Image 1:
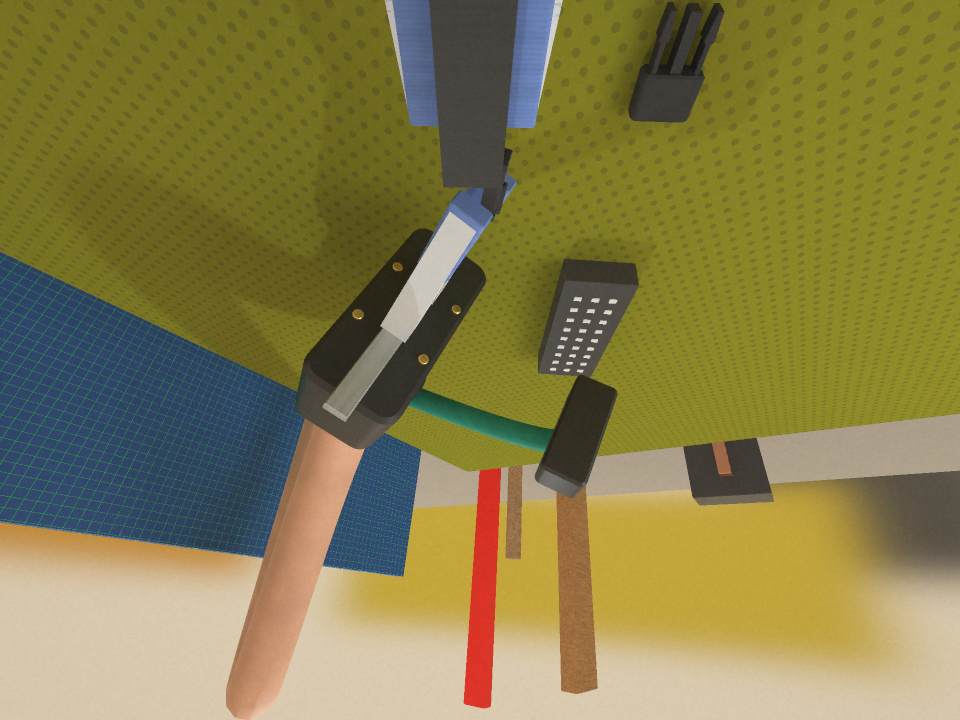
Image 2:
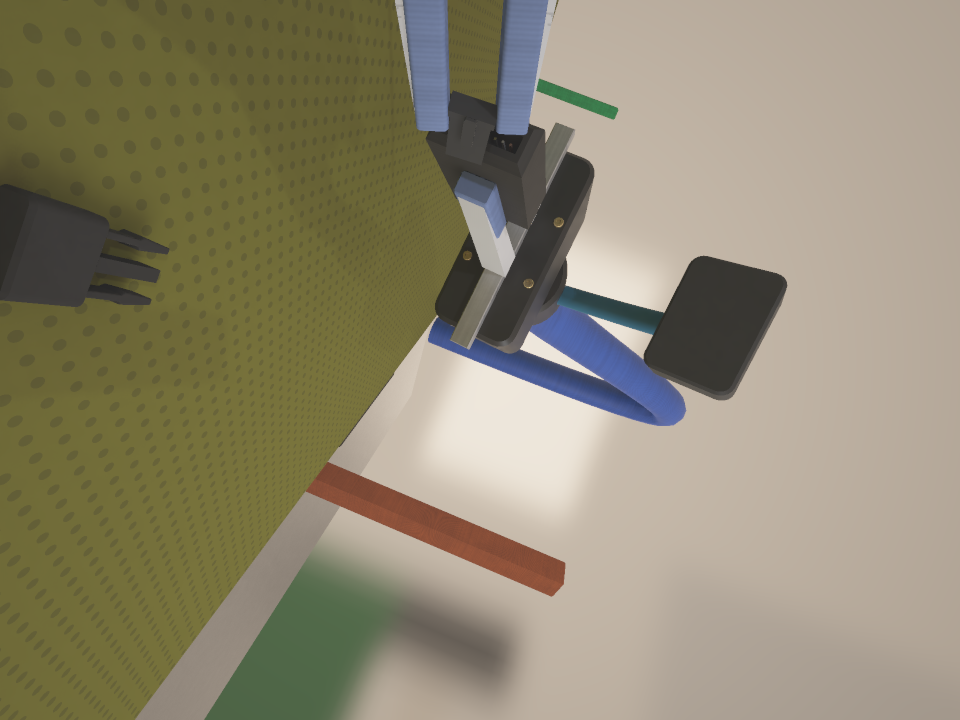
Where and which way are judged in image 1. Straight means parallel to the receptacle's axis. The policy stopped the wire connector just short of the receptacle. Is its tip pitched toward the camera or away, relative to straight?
Its tip is pitched away from the camera.

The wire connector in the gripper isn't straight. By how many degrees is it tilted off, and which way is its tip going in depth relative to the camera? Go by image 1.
15°, tip away from the camera

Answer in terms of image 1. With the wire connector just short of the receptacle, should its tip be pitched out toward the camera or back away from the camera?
Out toward the camera

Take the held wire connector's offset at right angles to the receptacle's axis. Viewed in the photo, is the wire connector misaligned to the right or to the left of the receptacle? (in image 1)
Right

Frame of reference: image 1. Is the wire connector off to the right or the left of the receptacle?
It's off to the right.

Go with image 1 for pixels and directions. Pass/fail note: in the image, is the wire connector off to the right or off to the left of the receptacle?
Off to the right

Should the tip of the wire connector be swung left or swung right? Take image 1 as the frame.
It should be swung left.

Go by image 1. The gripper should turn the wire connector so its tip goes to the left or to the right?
So the tip goes to the left.

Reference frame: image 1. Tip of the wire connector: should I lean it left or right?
Left.

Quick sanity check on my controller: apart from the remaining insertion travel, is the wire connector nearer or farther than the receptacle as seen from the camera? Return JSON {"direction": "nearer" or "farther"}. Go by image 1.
{"direction": "farther"}
